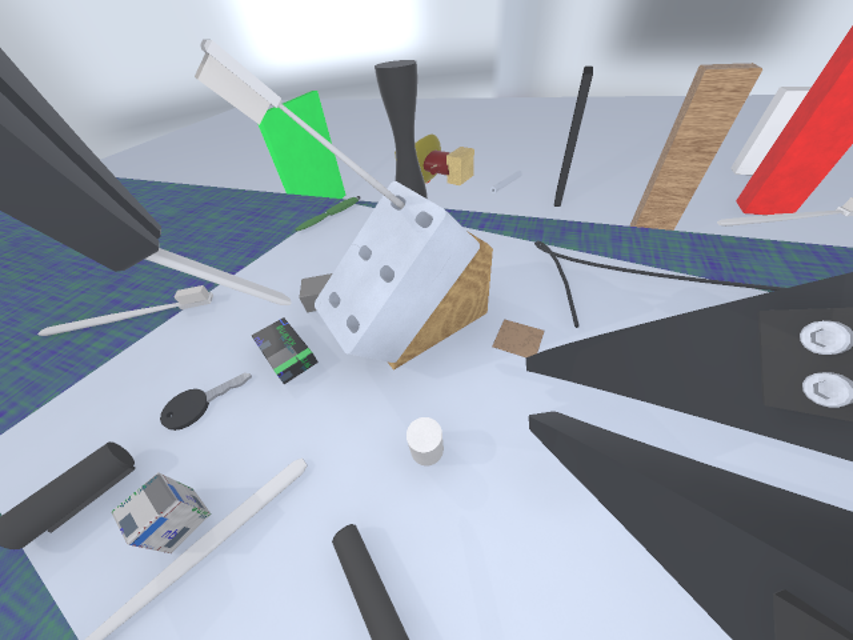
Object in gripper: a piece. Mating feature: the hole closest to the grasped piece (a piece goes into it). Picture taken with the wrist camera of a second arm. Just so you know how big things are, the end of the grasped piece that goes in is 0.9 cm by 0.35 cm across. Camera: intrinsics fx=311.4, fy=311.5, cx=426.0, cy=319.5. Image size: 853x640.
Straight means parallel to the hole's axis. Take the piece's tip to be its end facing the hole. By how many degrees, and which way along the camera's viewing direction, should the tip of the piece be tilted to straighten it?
10° away from the camera

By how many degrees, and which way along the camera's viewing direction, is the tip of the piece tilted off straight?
10° toward the camera
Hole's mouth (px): (352, 323)

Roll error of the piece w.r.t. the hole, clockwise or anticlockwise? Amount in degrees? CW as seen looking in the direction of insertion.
Hard to tell from this view: somewhere between 17° clockwise and 14° anticlockwise. A closer look or another angle would help.
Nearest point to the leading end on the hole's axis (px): (290, 305)
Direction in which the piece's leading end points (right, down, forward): [0.69, 0.31, 0.65]

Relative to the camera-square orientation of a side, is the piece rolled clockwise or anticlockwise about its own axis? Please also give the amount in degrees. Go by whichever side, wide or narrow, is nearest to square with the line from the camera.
Unclear from this view: probably between 39° clockwise and 8° clockwise. I'd look again from closer, or from another side.
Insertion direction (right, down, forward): [0.58, 0.24, 0.78]

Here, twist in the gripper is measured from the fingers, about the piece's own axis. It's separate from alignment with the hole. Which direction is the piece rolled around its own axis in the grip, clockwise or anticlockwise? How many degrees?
Hard to tell from this view: somewhere between 25° clockwise and 7° anticlockwise. A closer look or another angle would help.
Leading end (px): (289, 301)

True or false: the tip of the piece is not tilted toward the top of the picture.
True

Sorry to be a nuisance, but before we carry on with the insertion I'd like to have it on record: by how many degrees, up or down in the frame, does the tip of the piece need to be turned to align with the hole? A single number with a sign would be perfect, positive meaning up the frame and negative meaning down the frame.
+2°
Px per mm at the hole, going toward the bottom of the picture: 1.7
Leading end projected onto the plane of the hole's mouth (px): (351, 321)
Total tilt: 11°
